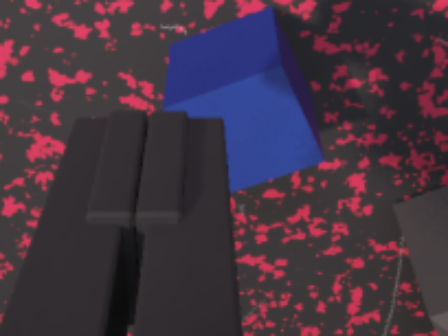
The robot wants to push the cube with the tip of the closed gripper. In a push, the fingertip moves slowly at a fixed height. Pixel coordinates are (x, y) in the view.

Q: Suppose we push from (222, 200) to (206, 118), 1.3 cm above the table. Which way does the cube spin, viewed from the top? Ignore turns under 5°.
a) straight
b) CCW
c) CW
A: c
